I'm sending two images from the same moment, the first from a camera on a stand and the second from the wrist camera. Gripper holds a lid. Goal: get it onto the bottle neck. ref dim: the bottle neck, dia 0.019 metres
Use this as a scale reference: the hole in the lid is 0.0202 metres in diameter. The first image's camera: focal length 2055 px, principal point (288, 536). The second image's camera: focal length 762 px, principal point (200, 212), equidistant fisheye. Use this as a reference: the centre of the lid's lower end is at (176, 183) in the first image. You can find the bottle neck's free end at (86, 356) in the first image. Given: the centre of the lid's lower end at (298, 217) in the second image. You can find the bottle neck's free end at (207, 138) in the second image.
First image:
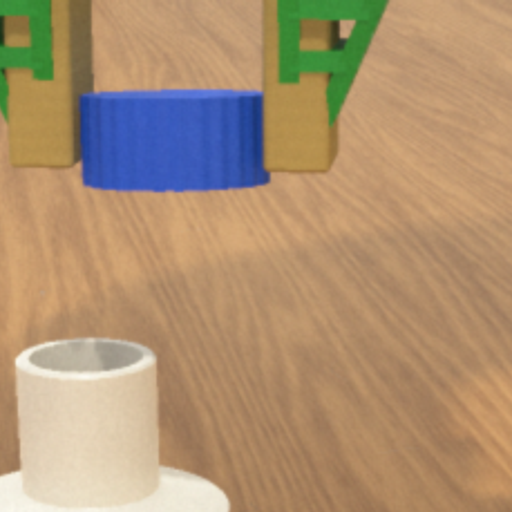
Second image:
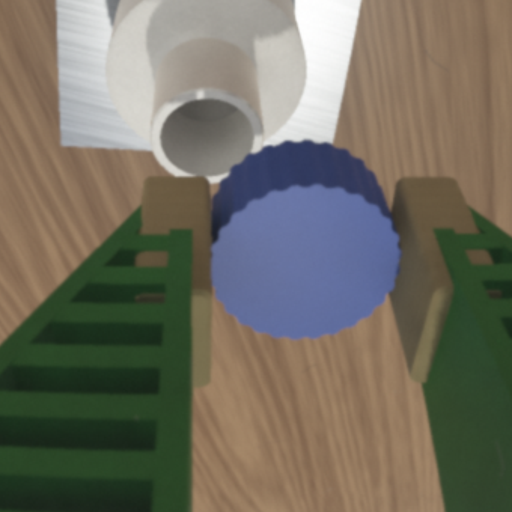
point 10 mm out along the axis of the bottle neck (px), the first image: (83, 284)
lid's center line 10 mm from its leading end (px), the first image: (174, 105)
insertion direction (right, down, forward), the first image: [0.00, 0.93, 0.36]
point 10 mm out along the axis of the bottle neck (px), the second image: (207, 175)
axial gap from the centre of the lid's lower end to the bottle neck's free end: 23.3 mm
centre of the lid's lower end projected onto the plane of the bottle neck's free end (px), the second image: (283, 126)
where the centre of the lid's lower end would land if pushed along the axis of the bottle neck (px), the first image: (180, 353)
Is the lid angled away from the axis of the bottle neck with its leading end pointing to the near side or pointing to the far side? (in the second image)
far side
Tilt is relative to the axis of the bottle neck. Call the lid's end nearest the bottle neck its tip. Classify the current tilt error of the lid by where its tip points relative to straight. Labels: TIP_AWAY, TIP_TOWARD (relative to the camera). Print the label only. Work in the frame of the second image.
TIP_AWAY
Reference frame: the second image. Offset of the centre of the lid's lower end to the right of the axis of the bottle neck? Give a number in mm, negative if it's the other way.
12.7
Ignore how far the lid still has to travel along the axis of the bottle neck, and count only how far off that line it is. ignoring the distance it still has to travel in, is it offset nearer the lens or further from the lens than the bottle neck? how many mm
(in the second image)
nearer the lens, 1.2 mm
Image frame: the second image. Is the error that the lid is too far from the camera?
No
